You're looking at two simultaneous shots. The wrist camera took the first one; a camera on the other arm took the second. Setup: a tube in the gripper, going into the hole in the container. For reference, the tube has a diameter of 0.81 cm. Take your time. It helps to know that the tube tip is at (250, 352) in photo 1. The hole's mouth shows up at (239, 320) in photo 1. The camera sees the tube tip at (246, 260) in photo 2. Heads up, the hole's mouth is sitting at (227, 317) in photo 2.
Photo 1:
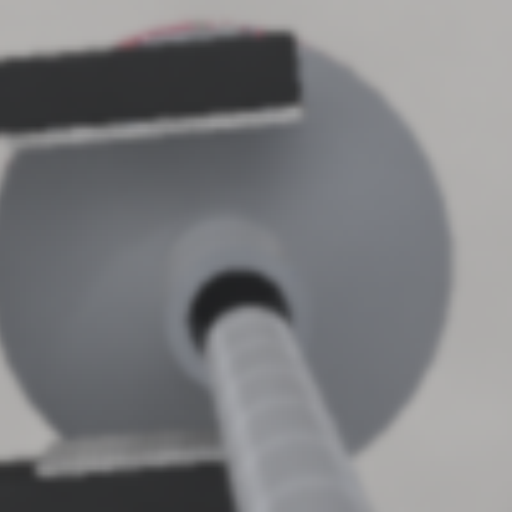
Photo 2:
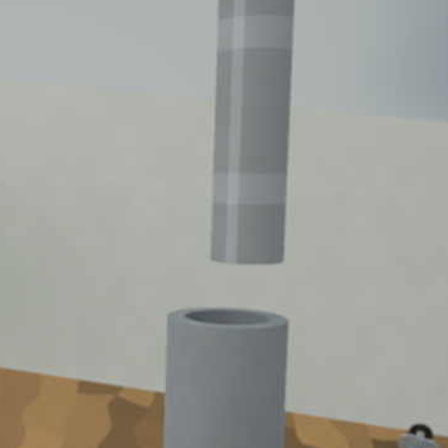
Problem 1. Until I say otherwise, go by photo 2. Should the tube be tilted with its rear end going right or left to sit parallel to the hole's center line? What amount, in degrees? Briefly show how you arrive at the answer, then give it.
Tip at (246, 260)
20 mm back along its center line: (253, 82)
If it were straight, that would be at (253, 82)
The difference has a component of 0.2 px left
At about 9.33 px/mm, that's 0.2 / 9.33 = 0.0 mm
Its rear end leans asin(0.0 / 20) = 0° that way
So: 0°
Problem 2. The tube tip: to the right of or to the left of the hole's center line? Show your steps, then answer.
Tip at (246, 260), hole at (227, 317)
Gap along the axis ≈ 6.5 mm
Pushed straight in, it lands at (244, 316)
Its miss has a component of 17.6 px right
Scale that way ≈ 9.0 px/mm
Offset = 17.6 / 9.0 = 2.0 mm
So: right
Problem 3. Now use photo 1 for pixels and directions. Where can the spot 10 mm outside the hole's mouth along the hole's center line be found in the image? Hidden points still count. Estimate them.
(244, 333)
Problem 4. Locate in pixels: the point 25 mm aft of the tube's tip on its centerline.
(263, 391)
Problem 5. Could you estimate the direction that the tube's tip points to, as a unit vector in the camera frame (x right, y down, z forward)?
[-0.01, 0.06, 1.00]
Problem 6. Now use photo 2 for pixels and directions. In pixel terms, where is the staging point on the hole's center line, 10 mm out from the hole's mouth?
(230, 230)
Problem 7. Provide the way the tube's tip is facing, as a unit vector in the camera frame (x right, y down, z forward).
[0.00, 0.99, 0.13]
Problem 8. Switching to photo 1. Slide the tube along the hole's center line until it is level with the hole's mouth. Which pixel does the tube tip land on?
(247, 343)
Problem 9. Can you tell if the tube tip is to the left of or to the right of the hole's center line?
right
